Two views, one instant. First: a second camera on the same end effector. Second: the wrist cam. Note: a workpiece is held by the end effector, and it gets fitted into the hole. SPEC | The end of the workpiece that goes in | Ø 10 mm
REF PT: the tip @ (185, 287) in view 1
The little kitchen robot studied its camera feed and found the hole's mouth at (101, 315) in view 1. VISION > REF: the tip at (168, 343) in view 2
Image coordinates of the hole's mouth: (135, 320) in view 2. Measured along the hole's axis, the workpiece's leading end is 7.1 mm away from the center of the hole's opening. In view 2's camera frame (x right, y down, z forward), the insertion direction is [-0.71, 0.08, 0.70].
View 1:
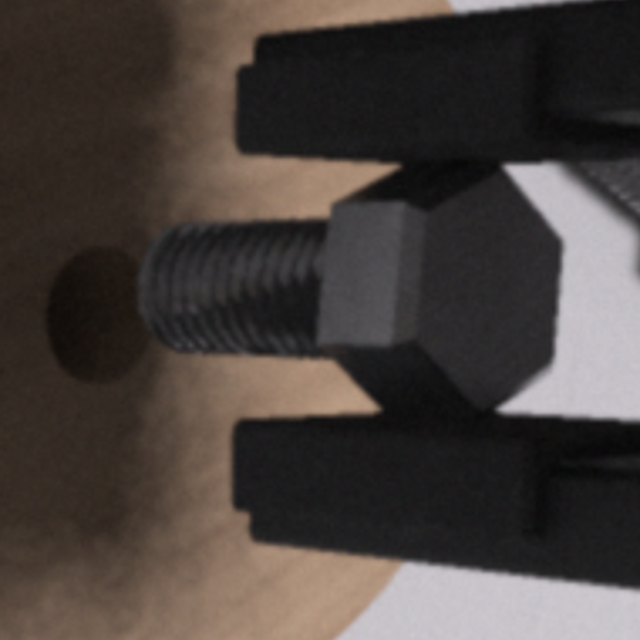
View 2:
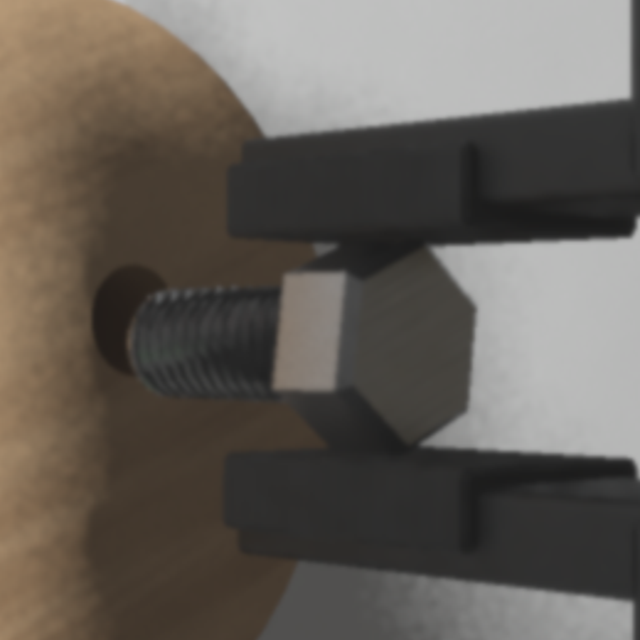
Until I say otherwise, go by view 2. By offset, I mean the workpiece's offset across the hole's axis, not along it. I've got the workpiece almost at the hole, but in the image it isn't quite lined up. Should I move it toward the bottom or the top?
top
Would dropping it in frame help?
No
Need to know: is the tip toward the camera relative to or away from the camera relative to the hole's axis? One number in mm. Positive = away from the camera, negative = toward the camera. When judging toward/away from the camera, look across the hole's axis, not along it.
-2.2
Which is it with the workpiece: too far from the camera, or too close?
Too close to the camera, 2.2 mm.
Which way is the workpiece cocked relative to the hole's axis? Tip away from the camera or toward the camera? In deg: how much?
0°
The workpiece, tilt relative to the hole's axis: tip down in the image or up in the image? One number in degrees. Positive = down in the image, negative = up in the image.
-2
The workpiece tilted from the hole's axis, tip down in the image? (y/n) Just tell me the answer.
no
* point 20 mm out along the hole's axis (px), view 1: (284, 329)
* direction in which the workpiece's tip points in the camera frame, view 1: [-0.71, 0.04, 0.70]
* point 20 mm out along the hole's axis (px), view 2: (283, 310)
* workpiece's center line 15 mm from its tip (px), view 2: (284, 344)
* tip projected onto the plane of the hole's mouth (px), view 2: (118, 345)
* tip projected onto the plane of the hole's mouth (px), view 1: (123, 283)
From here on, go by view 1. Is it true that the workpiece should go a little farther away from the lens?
No
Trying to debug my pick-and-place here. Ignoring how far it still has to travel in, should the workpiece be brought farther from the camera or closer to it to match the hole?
Closer
